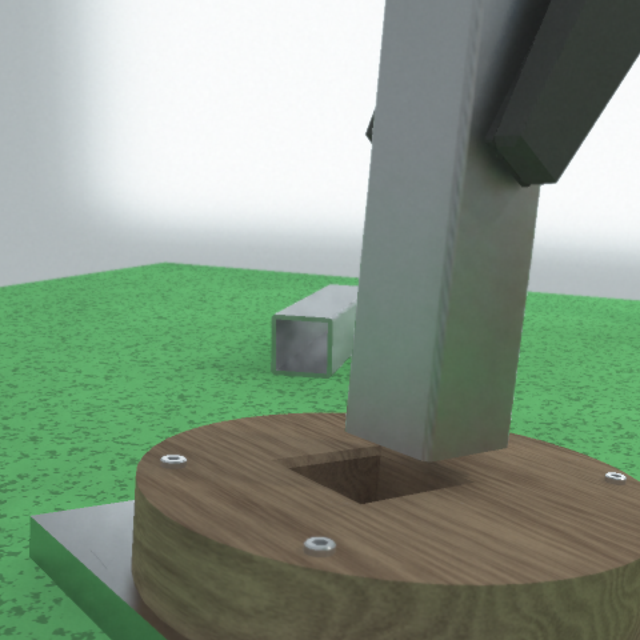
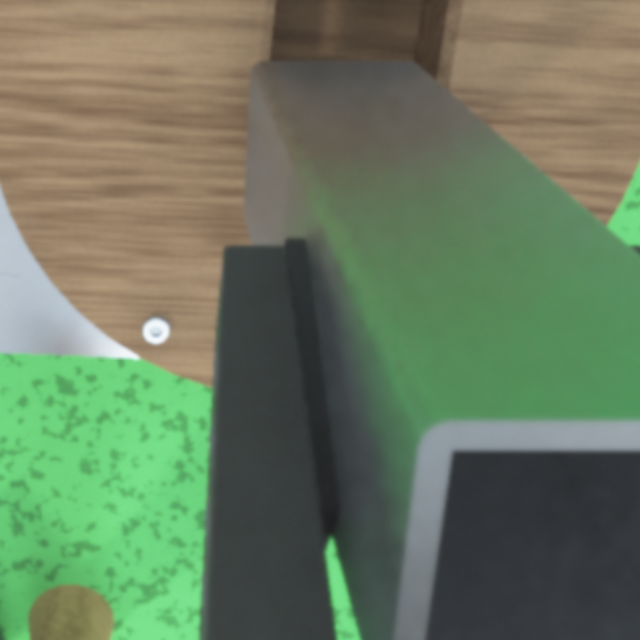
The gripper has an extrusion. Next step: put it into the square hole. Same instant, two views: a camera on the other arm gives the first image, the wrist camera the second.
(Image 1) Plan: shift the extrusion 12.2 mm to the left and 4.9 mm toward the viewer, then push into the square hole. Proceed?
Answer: No. Twist the extrusion 2° clockwise, as seen from its rear end. Then make that move, and push it straight in.

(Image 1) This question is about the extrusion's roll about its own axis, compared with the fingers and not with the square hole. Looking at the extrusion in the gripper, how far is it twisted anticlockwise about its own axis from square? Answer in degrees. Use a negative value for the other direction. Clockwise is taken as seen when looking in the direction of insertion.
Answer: 0
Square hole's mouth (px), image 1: (373, 471)
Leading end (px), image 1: (426, 438)
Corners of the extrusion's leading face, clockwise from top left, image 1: (340, 430), (426, 419), (511, 447), (426, 462)
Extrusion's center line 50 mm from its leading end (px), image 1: (449, 235)
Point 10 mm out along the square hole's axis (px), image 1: (377, 431)
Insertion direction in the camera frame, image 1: [-0.11, 0.98, 0.17]
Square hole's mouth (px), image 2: (355, 68)
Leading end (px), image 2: (329, 144)
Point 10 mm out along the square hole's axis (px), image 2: (366, 80)
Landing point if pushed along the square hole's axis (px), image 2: (322, 133)
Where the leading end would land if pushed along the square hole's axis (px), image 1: (423, 470)

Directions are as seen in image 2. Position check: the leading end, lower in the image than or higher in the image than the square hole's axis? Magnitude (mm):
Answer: Lower, 12.1 mm

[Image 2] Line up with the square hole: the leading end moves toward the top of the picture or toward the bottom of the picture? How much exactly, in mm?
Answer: Up, 12.1 mm
